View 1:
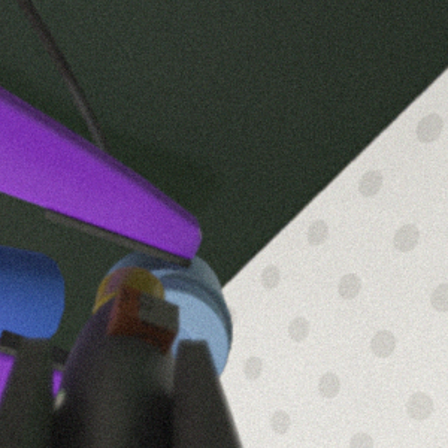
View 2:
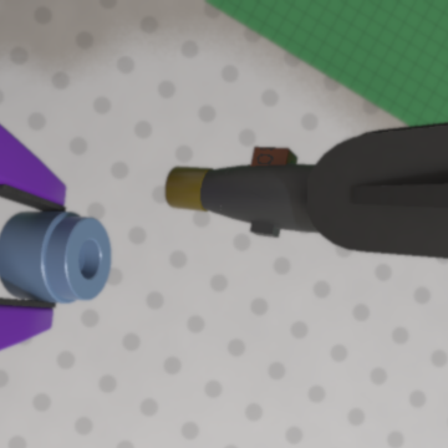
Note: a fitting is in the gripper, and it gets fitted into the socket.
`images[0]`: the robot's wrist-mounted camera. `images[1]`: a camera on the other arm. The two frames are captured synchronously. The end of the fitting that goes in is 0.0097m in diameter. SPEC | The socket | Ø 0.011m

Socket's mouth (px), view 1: (165, 351)
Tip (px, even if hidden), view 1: (131, 297)
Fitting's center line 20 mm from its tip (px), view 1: (122, 364)
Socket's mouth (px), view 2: (90, 259)
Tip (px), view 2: (174, 187)
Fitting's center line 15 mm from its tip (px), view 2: (235, 192)
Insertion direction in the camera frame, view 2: [-0.84, -0.09, 0.53]
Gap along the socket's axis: 30.1 mm
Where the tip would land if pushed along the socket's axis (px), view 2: (68, 189)
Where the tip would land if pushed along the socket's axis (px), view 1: (129, 241)
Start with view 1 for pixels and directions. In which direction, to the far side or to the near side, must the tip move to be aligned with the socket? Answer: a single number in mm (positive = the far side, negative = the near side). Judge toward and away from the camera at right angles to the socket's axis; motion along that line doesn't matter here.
21.1
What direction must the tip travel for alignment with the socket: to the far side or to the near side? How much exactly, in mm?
21.1 mm to the far side
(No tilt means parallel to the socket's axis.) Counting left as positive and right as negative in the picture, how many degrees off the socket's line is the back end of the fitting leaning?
4.5°
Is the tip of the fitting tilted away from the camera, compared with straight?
No
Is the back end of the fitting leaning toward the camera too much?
No
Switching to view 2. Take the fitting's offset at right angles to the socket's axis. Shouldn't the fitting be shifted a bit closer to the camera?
No
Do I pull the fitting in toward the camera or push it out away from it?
Push it out away from the camera, 11.0 mm.
